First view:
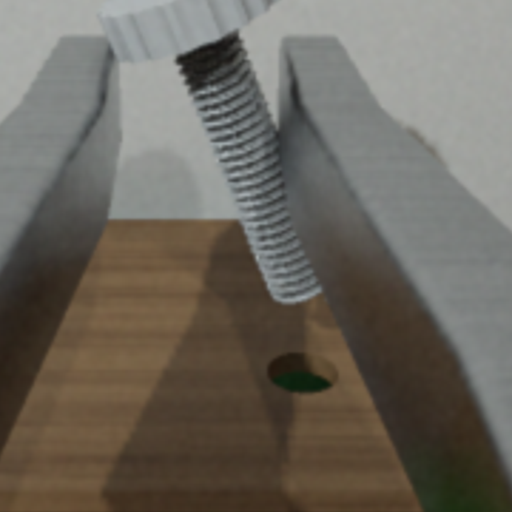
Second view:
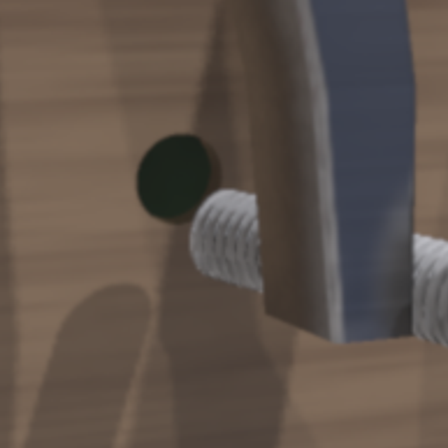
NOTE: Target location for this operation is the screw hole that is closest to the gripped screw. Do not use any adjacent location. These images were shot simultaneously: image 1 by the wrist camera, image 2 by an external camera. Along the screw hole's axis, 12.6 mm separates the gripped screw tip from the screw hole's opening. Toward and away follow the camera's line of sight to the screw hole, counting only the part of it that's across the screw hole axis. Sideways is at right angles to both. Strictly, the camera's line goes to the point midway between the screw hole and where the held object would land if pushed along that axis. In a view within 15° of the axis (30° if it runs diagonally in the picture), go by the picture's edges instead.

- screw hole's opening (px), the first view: [302, 372]
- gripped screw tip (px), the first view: [302, 284]
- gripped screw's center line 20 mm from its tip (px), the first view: [255, 166]
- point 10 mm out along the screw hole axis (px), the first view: [304, 312]
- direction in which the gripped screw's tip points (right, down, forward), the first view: [0.36, 0.89, 0.28]
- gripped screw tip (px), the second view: [221, 233]
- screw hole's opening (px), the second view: [179, 179]
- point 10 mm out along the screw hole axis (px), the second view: [212, 198]
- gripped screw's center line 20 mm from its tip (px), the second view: [358, 270]
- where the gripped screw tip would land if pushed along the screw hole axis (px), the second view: [178, 208]
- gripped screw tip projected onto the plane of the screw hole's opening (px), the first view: [300, 359]

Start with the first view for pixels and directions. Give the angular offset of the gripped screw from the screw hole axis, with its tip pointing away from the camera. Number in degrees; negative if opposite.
+3.0

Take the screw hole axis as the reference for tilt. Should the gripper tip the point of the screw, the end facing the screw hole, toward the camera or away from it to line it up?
Toward the camera

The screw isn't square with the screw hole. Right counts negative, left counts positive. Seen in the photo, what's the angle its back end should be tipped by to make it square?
-21.1°

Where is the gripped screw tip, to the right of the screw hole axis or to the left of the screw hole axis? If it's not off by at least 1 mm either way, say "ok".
ok

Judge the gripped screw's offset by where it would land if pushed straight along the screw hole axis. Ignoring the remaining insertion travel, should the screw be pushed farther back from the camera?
No.
